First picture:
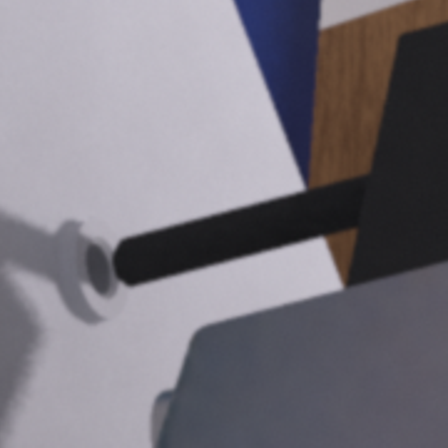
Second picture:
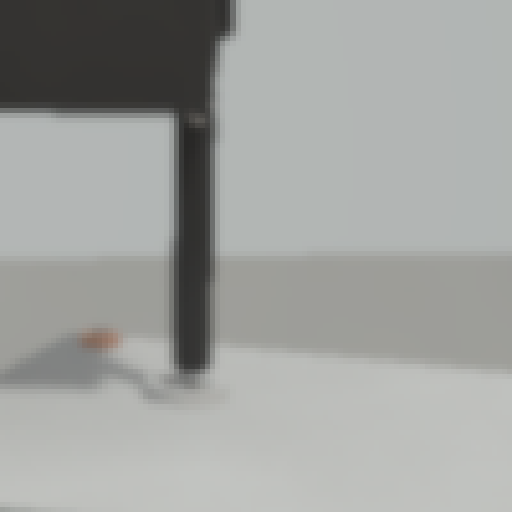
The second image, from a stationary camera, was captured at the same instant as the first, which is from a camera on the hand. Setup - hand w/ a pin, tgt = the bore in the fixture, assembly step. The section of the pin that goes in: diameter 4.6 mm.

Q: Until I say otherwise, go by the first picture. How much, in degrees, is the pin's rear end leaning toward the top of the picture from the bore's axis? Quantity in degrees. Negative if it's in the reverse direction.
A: -3

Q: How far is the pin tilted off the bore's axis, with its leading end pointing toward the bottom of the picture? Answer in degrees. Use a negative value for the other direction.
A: -3

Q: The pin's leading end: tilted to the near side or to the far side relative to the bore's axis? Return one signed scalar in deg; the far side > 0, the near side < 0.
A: -2
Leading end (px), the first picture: (119, 264)
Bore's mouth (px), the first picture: (102, 267)
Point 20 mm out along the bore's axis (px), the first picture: (300, 203)
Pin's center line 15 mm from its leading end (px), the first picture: (271, 224)
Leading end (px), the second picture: (191, 371)
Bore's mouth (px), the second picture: (187, 382)
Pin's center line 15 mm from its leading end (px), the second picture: (193, 240)
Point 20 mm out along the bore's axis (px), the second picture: (191, 205)
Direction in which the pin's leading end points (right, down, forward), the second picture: [0.01, 0.98, 0.22]
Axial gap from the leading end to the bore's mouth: 1.4 mm
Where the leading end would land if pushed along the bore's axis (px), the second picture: (191, 383)
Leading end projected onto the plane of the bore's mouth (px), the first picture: (106, 269)

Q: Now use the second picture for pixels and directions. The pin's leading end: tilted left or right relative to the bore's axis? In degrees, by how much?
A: 0°
